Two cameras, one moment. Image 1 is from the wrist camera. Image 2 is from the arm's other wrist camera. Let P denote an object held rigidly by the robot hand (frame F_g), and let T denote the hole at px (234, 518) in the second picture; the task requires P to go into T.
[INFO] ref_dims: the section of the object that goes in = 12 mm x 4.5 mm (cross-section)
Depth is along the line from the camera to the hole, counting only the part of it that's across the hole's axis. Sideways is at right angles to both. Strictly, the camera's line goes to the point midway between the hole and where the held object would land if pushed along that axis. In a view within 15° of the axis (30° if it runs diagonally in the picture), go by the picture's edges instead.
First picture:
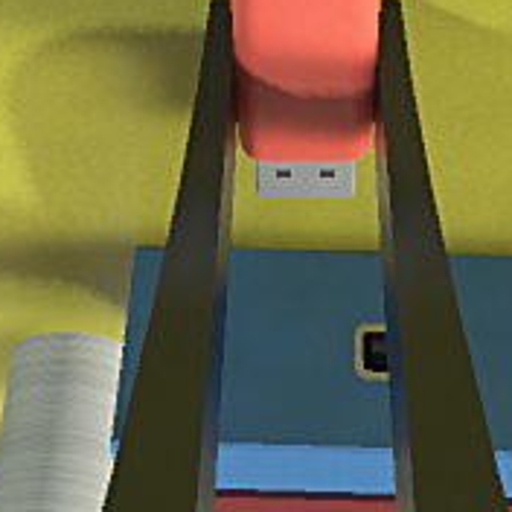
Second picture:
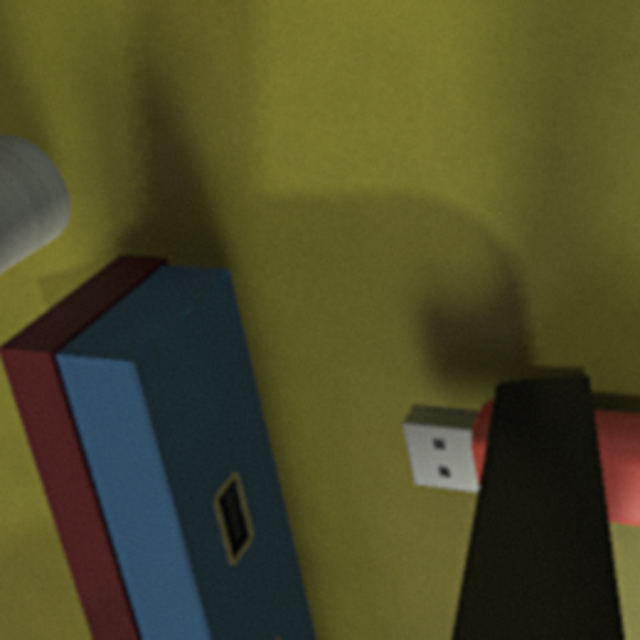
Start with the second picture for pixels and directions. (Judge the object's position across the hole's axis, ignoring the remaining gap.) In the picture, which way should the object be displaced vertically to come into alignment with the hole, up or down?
Down

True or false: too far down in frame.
False

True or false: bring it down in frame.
True
